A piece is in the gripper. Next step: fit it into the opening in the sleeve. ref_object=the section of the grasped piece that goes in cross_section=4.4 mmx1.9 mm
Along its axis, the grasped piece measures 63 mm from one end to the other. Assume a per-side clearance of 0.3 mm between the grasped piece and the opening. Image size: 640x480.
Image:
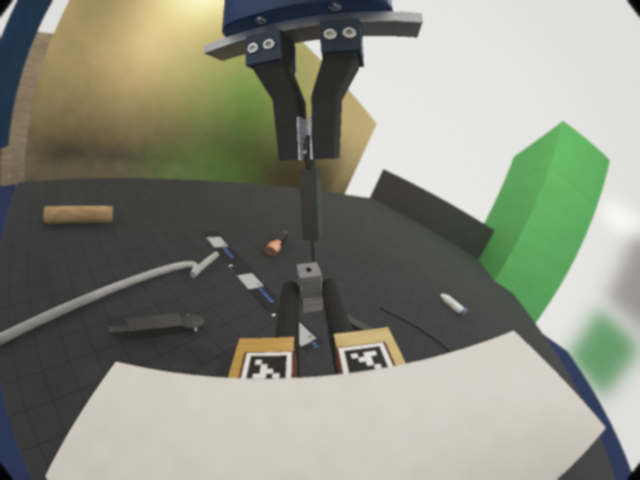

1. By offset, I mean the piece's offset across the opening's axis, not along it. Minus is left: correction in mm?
-3.1 mm
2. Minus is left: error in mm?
3.1 mm
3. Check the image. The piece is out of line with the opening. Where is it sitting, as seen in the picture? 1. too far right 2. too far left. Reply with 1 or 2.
1
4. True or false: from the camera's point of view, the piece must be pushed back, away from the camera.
False
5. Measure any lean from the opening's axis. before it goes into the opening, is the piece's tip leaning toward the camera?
yes
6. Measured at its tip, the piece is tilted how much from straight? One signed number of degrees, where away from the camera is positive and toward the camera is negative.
-3°
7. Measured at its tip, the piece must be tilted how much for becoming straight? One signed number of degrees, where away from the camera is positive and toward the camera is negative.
+3°
